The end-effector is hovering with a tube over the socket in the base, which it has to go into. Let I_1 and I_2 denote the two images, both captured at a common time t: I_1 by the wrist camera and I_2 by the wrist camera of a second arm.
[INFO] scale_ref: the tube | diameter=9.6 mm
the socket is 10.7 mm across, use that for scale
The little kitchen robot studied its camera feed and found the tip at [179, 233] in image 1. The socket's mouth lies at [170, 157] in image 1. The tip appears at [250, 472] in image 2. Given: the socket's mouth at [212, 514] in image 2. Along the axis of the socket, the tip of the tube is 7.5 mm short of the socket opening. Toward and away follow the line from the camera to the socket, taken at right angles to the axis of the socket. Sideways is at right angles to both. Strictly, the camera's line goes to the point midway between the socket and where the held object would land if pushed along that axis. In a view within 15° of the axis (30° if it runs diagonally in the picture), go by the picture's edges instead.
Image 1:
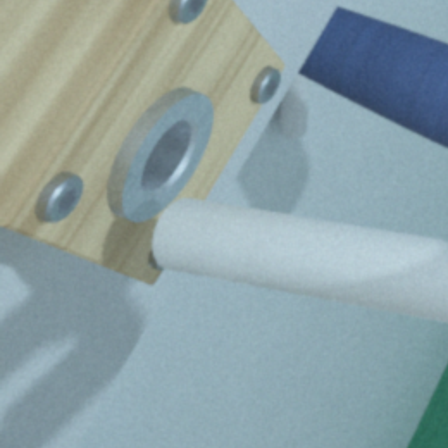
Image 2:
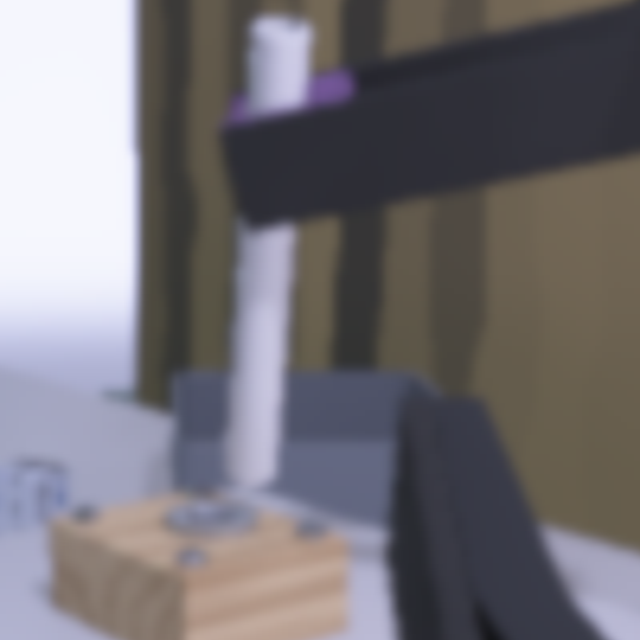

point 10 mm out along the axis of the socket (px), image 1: [233, 184]
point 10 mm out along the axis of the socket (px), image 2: [212, 465]
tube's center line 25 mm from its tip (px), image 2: [257, 365]
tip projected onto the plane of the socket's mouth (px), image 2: [250, 508]
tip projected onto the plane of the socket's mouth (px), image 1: [131, 212]
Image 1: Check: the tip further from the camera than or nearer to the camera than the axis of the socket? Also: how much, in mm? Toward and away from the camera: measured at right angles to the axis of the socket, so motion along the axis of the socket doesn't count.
2 mm nearer
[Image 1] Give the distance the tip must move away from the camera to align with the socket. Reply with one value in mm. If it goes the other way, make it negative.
2
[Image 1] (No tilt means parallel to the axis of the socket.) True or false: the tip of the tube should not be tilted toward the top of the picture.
False
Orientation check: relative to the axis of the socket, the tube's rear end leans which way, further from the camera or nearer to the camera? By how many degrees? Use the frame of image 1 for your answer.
18 deg nearer
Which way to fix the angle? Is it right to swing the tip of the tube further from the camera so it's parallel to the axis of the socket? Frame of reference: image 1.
no
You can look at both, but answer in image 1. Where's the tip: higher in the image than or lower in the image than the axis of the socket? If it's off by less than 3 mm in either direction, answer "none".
lower
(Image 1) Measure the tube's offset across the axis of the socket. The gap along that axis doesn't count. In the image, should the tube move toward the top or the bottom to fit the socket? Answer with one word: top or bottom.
top
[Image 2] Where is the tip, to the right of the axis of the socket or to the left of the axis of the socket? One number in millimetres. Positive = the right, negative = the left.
8
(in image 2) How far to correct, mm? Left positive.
8 mm
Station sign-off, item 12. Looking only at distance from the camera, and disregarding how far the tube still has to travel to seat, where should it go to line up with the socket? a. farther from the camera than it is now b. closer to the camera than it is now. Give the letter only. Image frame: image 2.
b
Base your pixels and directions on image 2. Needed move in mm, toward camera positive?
4 mm
